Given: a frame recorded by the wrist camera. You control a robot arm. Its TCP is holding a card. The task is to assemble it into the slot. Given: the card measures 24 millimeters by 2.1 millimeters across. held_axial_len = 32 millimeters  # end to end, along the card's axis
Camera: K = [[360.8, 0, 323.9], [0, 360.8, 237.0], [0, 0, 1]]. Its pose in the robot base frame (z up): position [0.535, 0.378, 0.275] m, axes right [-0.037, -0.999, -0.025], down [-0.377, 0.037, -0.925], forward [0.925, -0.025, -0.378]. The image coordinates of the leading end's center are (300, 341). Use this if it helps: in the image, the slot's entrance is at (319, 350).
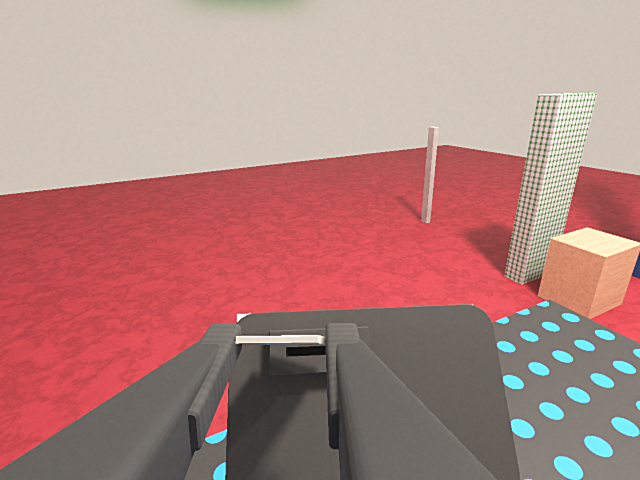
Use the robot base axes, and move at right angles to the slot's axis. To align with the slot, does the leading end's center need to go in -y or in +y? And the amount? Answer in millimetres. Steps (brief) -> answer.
Move right ≈ 7.0 mm, along [-0.03, -1.00, -0.03]
Move down in the image ≈ 3.1 mm, along [-0.64, 0.04, -0.77]
y: 7.0 × -1.0 + 3.1 × 0.04 = -6.9 mm
Answer: -y, 6.9 mm

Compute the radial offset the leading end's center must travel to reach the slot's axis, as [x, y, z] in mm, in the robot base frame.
[-2.2, -6.9, -2.6]

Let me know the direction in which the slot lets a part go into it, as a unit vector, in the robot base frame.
[0.77, 0.00, -0.64]

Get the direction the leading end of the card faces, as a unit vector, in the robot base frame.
[0.76, -0.16, -0.63]

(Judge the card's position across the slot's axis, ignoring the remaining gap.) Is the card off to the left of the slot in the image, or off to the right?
It's off to the left.

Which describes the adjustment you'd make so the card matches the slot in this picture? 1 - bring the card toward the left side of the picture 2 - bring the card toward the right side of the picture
2

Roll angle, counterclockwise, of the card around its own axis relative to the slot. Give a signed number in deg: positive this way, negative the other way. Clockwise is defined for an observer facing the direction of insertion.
-2

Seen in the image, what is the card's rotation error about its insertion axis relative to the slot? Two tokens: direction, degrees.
clockwise 2

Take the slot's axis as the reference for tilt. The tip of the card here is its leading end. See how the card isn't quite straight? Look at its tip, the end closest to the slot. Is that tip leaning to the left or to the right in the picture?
Right

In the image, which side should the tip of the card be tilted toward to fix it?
Left

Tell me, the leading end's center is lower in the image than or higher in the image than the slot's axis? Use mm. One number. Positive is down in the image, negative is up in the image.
-3.1

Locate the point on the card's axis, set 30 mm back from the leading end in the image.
(278, 339)

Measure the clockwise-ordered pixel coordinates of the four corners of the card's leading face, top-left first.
(268, 338), (333, 338), (333, 344), (268, 344)

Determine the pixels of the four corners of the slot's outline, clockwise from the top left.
(285, 347), (353, 344), (353, 353), (285, 356)

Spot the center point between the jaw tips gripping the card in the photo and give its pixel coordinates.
(283, 336)

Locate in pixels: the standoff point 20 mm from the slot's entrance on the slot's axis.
(319, 350)

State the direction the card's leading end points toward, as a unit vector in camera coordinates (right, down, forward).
[0.15, 0.29, 0.95]

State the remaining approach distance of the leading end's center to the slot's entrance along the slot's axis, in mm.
Can't tell exactly when looking along the axis: roughly 0 to 15 mm. A look from the side would settle it.

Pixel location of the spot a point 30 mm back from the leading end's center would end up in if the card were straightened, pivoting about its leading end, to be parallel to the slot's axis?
(295, 338)

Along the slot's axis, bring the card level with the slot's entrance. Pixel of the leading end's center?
(301, 341)
